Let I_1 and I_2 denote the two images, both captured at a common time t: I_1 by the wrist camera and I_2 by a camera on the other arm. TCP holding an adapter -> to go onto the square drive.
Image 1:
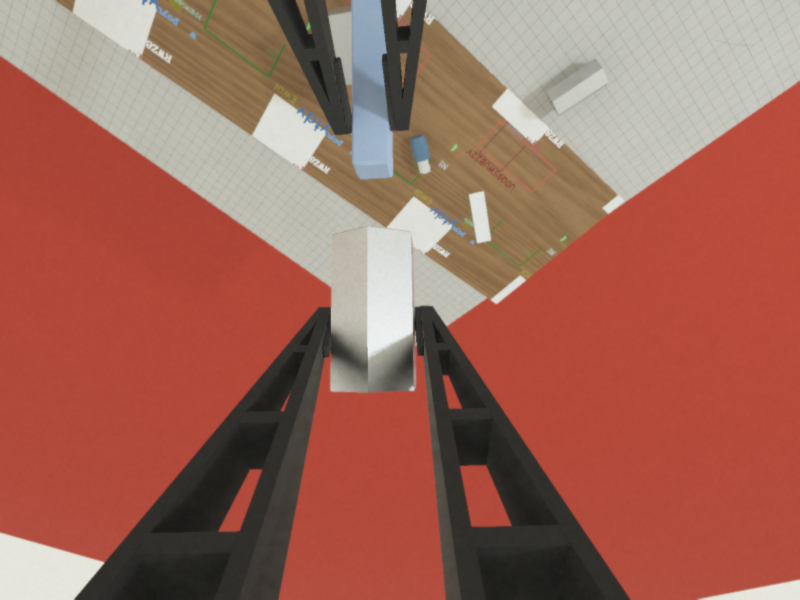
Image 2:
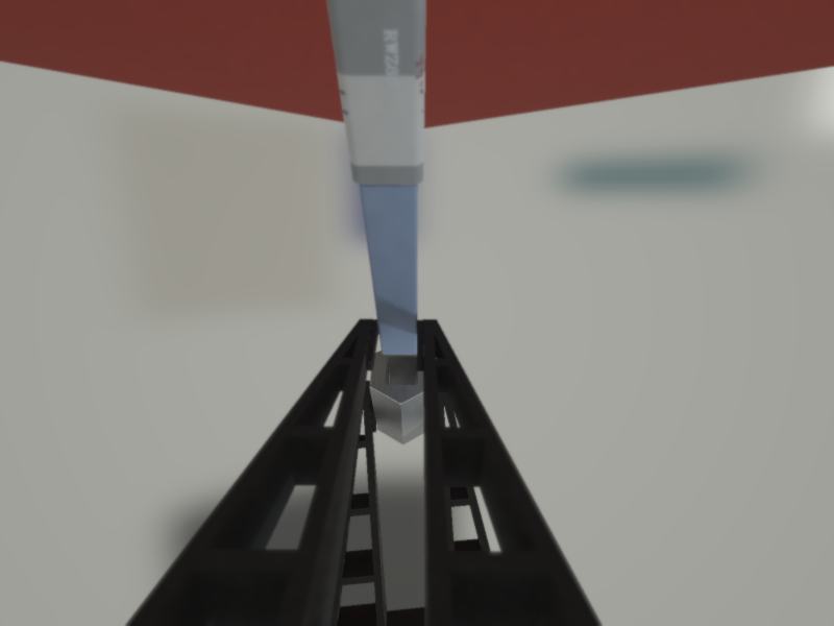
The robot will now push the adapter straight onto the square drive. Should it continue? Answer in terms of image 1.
Yes. It's lined up and straight, so push it straight on.
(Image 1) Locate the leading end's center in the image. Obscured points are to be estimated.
[374, 239]
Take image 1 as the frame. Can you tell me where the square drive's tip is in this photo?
[373, 171]
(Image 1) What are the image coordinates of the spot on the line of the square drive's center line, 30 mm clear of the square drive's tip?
[374, 256]
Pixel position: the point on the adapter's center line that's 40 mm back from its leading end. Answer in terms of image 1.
[375, 358]
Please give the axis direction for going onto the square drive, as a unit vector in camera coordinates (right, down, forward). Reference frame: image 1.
[-0.02, -0.99, 0.14]
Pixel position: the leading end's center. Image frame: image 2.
[401, 370]
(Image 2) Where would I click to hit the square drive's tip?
[399, 340]
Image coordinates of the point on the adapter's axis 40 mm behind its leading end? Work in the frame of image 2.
[403, 408]
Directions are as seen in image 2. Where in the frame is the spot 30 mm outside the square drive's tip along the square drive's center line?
[402, 377]
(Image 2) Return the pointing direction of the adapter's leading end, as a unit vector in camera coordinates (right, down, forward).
[0.01, -0.57, -0.82]
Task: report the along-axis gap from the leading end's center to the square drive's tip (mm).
24.0 mm
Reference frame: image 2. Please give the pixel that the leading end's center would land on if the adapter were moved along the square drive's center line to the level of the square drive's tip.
[400, 340]
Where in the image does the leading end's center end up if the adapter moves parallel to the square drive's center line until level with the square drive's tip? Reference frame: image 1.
[373, 172]
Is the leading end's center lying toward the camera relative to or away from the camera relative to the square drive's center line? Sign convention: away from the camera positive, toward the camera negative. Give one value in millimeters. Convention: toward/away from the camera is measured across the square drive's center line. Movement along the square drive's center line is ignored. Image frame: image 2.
0.1
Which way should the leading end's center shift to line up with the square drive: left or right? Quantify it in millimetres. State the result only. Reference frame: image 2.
left, 0.1 mm
